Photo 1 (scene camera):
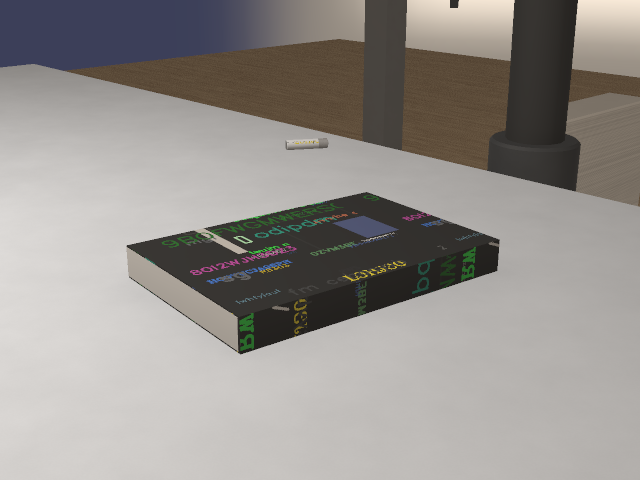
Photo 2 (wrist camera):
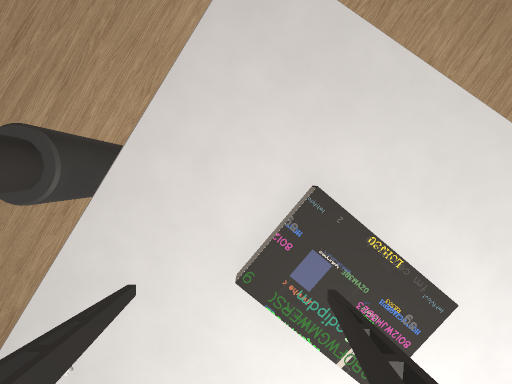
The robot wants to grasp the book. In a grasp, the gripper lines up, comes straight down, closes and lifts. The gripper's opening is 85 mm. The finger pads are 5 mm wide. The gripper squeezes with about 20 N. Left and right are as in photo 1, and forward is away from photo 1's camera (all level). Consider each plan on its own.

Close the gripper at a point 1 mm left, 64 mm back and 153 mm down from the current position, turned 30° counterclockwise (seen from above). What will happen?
It slips out as the fingers close.

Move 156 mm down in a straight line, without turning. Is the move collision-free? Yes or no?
No

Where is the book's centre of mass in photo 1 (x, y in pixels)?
(315, 258)
